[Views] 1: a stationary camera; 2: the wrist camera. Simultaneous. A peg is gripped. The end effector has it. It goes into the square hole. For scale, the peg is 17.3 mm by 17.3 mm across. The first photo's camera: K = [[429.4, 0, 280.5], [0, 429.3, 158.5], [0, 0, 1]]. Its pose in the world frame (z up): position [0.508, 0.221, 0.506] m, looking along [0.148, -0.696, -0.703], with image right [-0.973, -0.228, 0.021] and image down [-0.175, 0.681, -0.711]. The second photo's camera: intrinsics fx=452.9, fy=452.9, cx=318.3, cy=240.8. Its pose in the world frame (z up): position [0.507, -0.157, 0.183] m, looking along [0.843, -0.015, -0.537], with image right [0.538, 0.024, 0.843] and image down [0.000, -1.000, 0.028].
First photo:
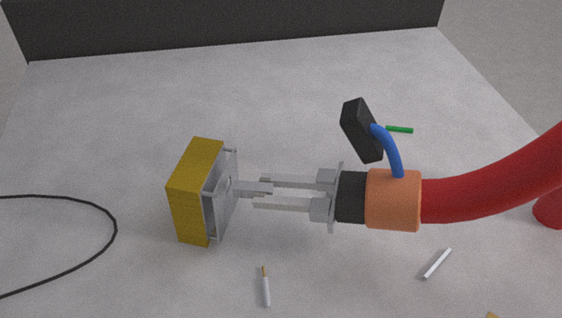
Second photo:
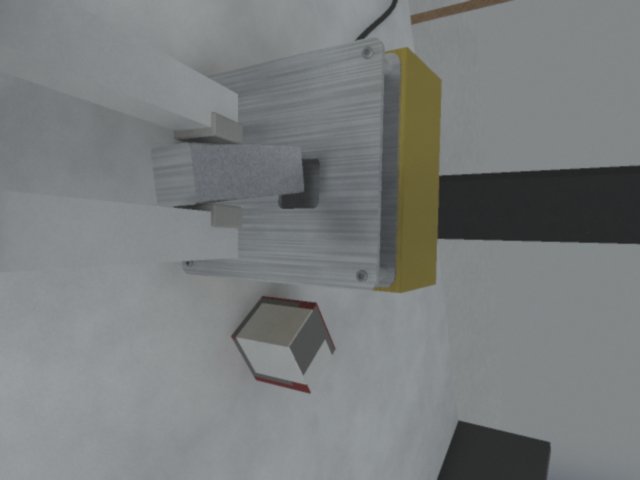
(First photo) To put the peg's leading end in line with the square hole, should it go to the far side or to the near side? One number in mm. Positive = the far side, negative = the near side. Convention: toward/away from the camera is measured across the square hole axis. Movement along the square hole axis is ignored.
1.6
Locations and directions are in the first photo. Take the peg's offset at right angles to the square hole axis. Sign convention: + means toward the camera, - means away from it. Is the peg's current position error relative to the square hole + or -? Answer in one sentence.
The error is +.
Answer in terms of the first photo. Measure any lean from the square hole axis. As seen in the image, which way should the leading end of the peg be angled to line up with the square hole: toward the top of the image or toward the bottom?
top
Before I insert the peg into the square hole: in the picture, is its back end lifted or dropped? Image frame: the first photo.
Lifted
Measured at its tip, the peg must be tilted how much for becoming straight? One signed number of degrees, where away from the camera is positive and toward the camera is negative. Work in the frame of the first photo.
+6°
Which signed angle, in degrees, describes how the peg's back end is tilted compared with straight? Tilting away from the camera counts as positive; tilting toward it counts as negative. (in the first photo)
+6°
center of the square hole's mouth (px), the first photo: (228, 184)
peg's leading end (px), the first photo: (233, 188)
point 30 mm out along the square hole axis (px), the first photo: (250, 188)
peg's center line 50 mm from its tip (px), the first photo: (271, 191)
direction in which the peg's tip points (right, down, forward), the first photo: [-1.00, -0.08, 0.03]
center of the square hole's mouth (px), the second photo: (298, 183)
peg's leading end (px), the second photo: (284, 170)
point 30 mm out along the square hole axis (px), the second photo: (247, 174)
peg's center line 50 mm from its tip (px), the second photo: (179, 175)
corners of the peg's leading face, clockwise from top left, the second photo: (264, 150), (300, 145), (304, 192), (269, 194)
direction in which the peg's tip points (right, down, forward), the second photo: [0.55, -0.15, 0.82]
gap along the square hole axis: 7.7 mm
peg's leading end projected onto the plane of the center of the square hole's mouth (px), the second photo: (295, 173)
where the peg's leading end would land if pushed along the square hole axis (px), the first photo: (227, 187)
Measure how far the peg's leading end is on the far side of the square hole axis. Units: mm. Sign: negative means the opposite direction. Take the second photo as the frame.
2.1
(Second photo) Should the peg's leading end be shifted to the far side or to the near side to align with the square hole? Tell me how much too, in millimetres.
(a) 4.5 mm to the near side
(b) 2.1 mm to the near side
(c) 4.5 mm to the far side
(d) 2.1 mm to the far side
b
